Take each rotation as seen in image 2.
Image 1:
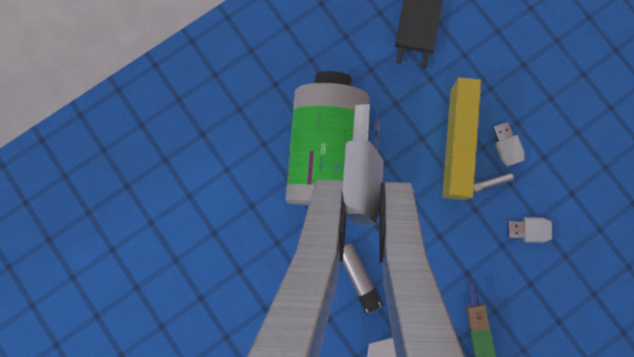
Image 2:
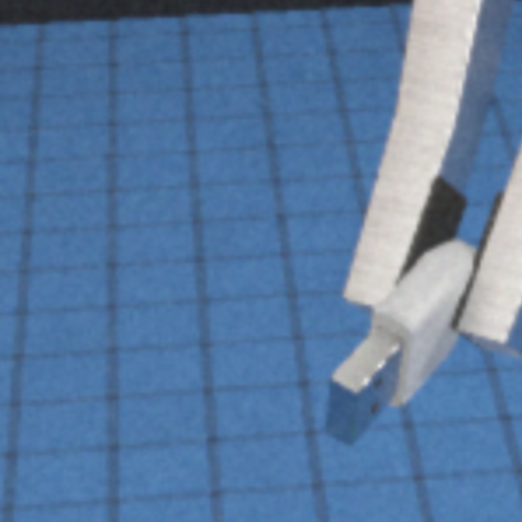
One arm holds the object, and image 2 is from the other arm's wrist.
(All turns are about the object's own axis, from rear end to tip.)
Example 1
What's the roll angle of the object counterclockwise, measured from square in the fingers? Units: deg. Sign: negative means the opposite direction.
-16
